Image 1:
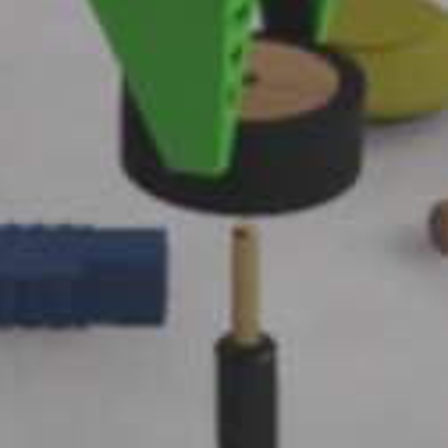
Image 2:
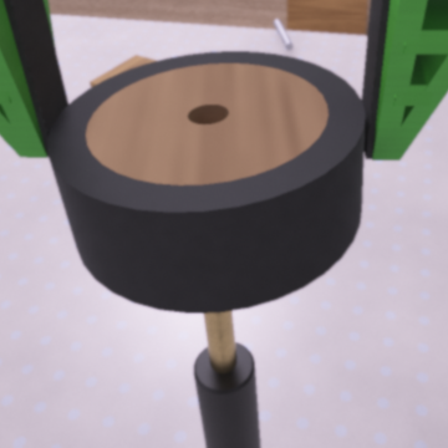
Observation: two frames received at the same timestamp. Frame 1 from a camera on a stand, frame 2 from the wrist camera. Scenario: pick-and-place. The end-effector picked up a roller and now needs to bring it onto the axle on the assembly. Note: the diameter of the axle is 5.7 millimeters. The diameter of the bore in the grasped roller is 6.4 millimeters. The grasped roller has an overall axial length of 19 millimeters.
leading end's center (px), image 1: [240, 163]
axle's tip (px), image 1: [244, 226]
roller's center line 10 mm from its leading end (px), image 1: [242, 118]
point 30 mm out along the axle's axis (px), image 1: [242, 92]
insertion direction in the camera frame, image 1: [0.05, 0.90, 0.44]
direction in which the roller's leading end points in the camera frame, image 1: [0.01, 0.90, 0.43]
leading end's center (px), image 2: [220, 208]
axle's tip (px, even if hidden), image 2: [213, 273]
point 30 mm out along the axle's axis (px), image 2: [197, 139]
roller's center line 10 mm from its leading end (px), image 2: [214, 160]
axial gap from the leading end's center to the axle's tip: 1.55 cm
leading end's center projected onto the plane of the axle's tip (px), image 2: [226, 272]
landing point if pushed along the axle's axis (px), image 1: [241, 232]
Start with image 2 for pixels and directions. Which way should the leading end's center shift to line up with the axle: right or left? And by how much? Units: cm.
0.25 cm left
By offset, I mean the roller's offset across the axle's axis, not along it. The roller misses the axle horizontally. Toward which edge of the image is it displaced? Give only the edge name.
right
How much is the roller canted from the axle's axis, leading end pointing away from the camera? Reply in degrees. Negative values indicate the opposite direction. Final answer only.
-2
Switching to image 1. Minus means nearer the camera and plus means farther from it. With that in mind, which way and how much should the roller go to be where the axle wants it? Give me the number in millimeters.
+2.4 mm
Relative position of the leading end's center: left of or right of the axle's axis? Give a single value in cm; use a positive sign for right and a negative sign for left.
-0.06
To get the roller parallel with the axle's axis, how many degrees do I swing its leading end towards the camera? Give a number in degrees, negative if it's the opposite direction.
-1
